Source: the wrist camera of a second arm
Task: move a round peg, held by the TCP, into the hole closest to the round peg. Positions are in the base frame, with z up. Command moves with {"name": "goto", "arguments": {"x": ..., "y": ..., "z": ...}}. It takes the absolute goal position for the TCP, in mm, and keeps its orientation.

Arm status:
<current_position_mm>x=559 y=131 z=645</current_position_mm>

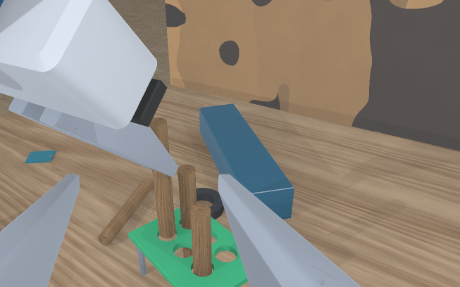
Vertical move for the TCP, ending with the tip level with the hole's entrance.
{"name": "goto", "arguments": {"x": 559, "y": 131, "z": 643}}
